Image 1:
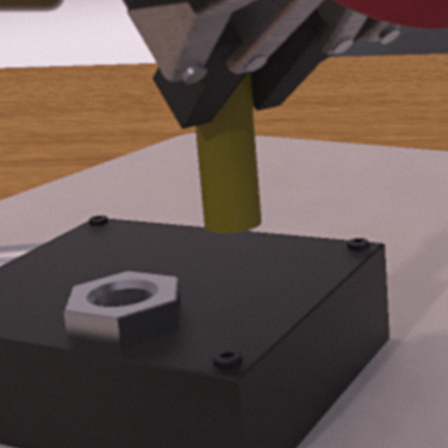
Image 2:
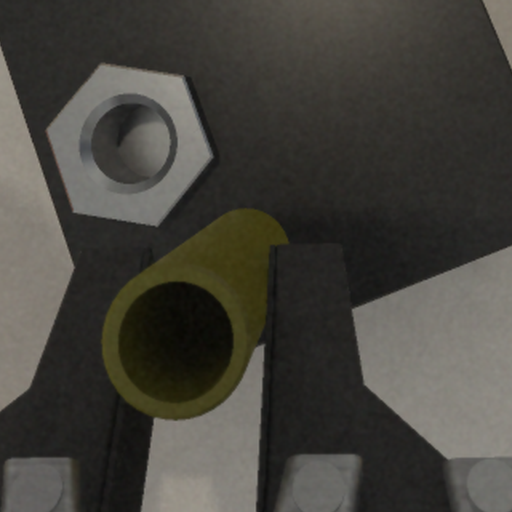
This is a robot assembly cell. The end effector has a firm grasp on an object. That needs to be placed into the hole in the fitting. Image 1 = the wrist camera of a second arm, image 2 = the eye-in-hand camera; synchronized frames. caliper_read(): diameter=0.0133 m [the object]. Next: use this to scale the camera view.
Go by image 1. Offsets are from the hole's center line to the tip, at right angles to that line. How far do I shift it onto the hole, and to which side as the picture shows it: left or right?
26.8 mm to the left
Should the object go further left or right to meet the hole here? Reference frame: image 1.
left
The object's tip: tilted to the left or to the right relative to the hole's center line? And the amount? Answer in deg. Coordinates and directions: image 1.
Left, 0.4°
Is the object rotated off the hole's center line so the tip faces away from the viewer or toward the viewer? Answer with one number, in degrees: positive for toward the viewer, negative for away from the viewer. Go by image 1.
1.2
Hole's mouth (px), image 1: (122, 292)
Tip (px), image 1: (233, 224)
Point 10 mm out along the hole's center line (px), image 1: (117, 252)
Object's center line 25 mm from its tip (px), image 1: (223, 117)
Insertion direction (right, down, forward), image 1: [0.08, 0.96, 0.26]
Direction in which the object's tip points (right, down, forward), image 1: [0.08, 0.97, 0.24]
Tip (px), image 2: (245, 254)
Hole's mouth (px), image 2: (128, 143)
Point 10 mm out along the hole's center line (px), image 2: (112, 145)
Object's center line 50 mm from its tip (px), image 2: (188, 325)
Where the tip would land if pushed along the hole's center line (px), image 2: (256, 241)
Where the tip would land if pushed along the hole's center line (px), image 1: (238, 280)
